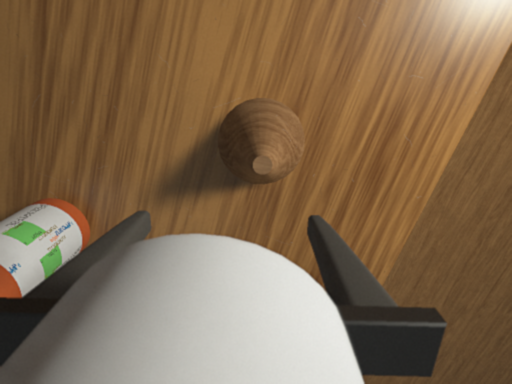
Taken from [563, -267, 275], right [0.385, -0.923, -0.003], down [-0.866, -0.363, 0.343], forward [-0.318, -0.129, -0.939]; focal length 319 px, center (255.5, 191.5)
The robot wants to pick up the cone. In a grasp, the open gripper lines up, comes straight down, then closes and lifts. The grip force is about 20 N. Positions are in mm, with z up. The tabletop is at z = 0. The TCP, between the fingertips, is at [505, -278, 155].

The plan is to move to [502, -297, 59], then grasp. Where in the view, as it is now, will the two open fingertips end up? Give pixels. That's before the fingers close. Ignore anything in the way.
[217, 175] and [308, 177]

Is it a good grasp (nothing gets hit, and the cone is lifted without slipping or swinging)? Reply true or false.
false

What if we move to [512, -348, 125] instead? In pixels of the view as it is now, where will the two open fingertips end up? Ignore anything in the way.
[299, 231] and [422, 235]

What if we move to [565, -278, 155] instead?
[197, 79] and [380, 85]
